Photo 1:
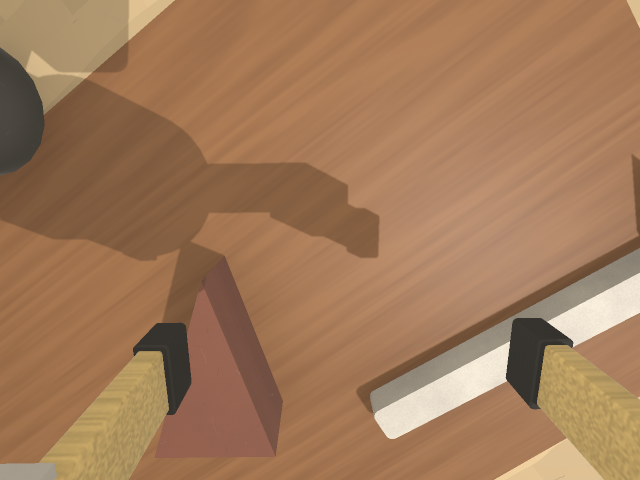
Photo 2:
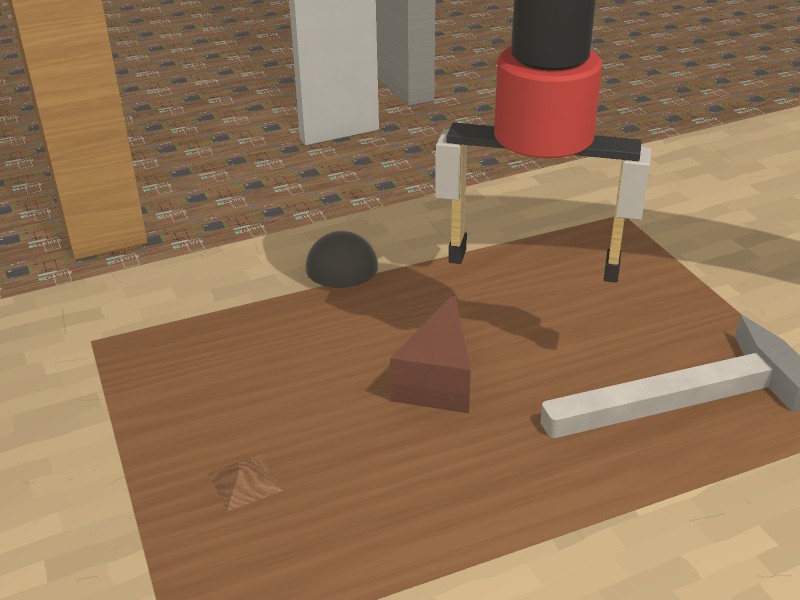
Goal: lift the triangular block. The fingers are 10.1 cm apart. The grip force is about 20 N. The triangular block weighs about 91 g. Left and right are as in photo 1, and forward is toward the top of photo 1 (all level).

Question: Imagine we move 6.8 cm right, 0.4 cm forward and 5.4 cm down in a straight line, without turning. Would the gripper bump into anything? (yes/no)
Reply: no
